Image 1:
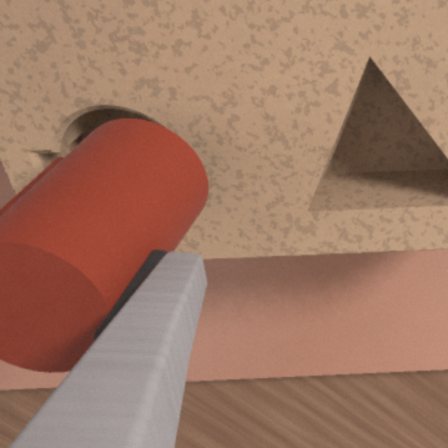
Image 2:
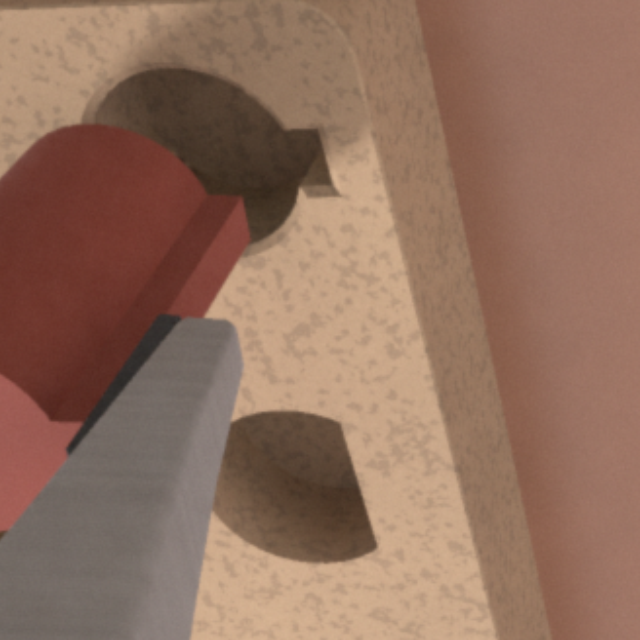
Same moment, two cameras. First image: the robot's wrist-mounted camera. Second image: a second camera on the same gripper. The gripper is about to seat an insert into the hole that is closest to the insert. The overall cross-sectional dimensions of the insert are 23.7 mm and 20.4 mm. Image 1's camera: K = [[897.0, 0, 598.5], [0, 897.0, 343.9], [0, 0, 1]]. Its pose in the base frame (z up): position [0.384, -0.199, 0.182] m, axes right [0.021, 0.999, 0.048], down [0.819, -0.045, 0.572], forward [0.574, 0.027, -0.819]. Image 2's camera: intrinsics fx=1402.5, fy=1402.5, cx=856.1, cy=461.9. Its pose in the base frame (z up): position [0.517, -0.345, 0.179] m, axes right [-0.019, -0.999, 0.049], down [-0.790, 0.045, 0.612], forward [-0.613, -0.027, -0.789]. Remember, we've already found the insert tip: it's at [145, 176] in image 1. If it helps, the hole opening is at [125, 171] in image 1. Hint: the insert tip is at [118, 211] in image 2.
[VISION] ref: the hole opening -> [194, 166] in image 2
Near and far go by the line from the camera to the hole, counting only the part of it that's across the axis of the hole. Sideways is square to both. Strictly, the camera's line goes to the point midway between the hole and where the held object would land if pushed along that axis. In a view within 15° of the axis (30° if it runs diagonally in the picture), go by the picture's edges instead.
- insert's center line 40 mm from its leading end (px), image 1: [36, 302]
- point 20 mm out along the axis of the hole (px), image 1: [76, 223]
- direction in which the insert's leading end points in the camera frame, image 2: [-0.05, -0.61, 0.79]
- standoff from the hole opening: 0.68 cm
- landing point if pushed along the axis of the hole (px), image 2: [140, 183]
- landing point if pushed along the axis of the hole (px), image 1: [159, 159]
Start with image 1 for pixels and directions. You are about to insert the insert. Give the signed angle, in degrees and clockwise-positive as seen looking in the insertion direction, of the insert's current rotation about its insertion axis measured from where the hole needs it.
+6°
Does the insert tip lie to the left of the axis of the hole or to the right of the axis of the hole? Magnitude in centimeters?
right, 0.29 cm
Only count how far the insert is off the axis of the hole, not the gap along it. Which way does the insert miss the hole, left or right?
right
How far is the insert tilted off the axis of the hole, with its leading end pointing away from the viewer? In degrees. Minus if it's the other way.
0
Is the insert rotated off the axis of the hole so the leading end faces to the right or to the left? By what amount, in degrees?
0°
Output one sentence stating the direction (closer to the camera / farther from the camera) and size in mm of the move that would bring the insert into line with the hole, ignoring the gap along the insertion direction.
Move it 6.2 mm farther from the camera.
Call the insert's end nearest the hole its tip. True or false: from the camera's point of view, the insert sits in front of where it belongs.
True
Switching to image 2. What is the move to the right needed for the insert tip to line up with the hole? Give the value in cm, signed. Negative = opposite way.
0.33
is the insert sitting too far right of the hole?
no
